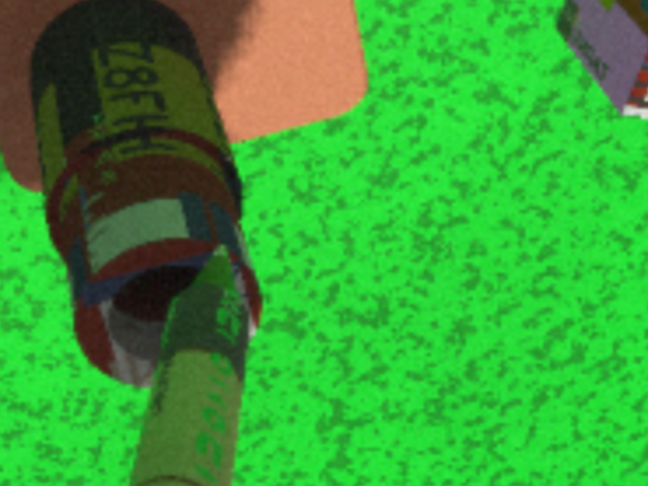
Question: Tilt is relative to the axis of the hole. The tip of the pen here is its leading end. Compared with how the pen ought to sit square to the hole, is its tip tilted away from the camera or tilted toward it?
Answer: Away from the camera
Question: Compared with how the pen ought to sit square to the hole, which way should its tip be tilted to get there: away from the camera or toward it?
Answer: Toward it
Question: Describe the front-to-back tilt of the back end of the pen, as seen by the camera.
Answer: Leaning toward the camera
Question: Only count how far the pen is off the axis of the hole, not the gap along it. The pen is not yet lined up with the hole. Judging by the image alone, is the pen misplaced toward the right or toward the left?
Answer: Toward the right
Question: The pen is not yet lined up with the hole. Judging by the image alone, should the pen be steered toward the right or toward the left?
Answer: Toward the left
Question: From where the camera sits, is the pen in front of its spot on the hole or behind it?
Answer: in front
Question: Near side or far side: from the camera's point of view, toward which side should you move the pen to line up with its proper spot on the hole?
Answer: Far side
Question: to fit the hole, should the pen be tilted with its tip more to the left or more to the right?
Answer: left
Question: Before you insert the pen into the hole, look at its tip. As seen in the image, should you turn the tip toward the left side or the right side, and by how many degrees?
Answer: The left side, 12 degrees
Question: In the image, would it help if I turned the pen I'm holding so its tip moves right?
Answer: No
